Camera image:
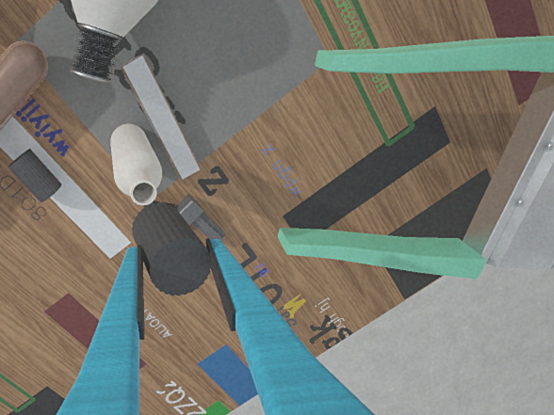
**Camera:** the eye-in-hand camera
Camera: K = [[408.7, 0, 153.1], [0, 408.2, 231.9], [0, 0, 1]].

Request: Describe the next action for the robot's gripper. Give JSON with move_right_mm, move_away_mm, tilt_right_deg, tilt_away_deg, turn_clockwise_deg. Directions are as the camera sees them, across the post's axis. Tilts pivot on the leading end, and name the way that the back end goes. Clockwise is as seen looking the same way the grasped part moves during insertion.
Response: {"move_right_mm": -1.3, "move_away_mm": 0.4, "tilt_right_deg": -6, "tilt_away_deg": -1, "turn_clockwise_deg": 0}

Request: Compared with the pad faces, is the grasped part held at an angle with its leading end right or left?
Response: Left

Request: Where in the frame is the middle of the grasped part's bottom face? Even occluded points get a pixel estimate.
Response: (157, 227)

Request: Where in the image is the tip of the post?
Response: (143, 193)

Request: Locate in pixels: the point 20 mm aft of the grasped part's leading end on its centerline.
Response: (171, 251)

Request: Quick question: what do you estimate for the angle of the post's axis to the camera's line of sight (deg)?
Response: 20°

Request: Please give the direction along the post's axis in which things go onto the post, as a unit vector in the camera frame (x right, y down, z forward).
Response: [-0.12, -0.41, 0.90]

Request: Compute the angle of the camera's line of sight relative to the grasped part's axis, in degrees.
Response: 26°

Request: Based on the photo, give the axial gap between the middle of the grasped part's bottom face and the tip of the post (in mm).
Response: 41 mm

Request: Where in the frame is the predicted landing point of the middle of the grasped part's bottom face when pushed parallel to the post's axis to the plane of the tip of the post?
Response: (146, 191)

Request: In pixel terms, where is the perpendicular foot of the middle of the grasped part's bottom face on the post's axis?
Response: (154, 229)
